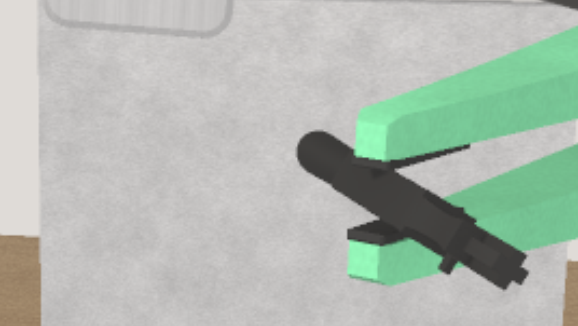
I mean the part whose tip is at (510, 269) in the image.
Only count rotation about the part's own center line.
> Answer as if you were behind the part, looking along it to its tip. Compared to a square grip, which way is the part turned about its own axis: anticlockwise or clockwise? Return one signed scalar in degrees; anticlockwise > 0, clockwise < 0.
30

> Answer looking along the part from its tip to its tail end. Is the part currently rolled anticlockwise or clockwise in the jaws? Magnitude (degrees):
Clockwise, 30 deg
